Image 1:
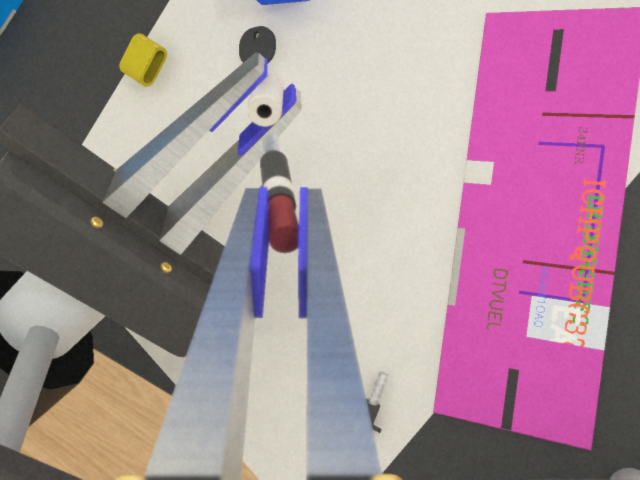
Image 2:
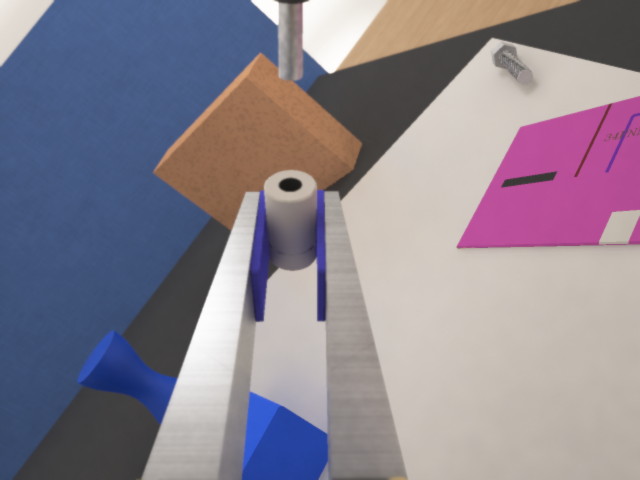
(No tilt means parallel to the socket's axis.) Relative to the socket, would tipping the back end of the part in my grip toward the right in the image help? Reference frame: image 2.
No
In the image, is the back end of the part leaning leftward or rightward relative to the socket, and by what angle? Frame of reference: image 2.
Rightward, 2°
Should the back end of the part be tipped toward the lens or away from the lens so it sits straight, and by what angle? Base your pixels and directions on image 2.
Toward the lens, 8°
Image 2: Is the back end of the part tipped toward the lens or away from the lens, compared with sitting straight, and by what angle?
Away from the lens, 8°
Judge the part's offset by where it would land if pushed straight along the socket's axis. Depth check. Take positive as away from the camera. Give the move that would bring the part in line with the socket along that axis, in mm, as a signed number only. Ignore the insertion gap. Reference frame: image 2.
-4
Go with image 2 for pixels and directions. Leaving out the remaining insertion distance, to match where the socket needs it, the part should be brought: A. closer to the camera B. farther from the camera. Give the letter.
A
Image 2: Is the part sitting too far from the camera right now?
Yes
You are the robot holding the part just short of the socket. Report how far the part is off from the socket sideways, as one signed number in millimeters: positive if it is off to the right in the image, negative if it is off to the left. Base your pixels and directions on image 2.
+1 mm
